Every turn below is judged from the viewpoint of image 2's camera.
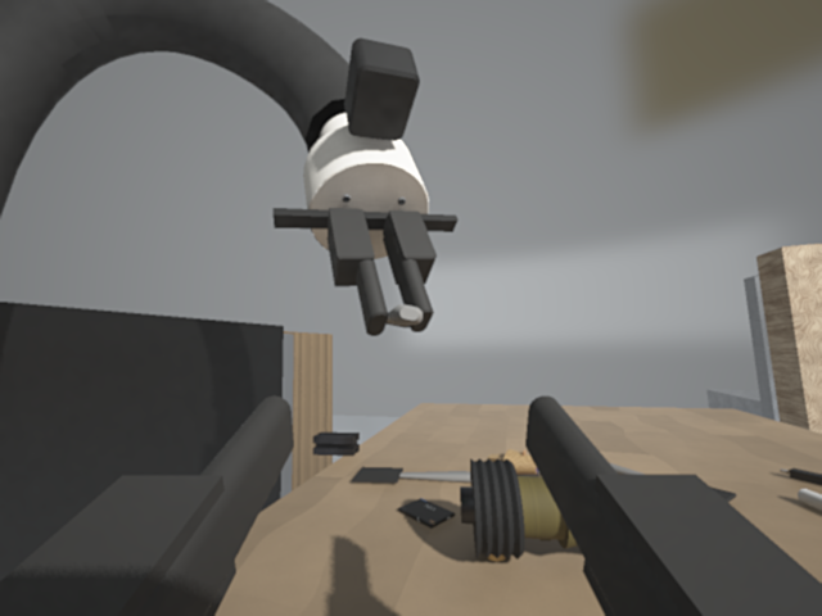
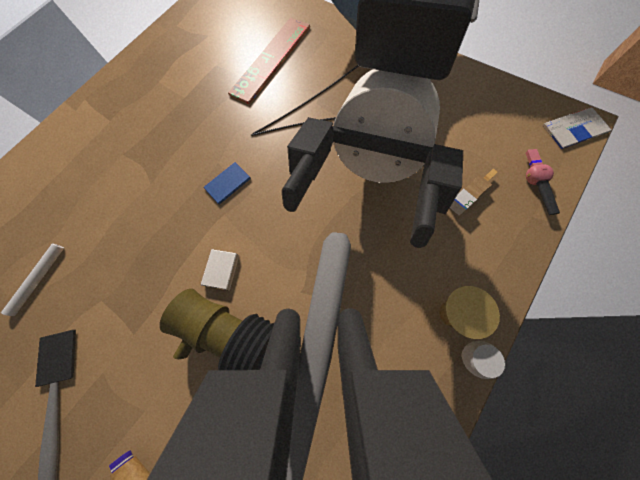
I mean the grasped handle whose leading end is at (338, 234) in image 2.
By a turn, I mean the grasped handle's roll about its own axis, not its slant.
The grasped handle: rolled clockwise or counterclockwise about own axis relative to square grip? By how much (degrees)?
counterclockwise, 15.9°
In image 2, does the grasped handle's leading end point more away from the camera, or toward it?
away
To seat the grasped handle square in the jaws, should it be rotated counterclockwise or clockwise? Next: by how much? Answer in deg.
clockwise, 15.9°
